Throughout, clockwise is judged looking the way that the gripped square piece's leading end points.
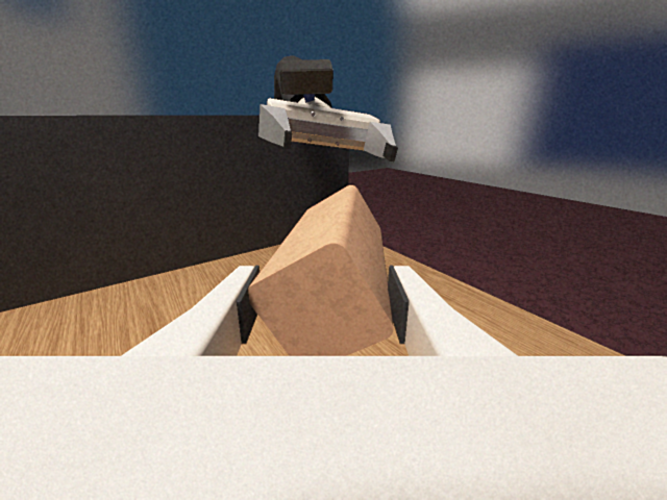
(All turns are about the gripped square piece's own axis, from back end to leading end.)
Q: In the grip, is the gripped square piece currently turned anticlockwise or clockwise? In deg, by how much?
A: Anticlockwise, 32 degrees

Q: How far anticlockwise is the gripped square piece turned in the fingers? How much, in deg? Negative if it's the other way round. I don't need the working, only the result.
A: +32
